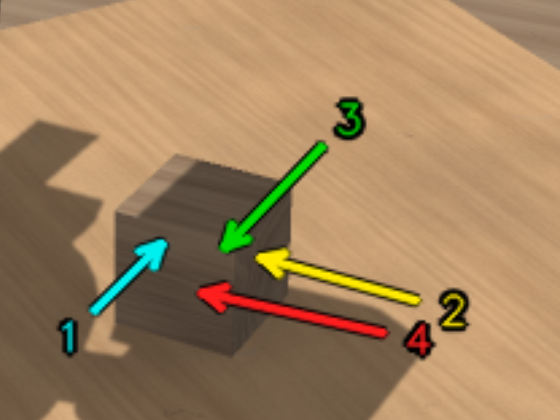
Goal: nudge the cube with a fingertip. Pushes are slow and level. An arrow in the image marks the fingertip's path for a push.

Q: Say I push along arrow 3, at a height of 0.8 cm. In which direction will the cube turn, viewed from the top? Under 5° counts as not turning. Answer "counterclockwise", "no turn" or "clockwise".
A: no turn
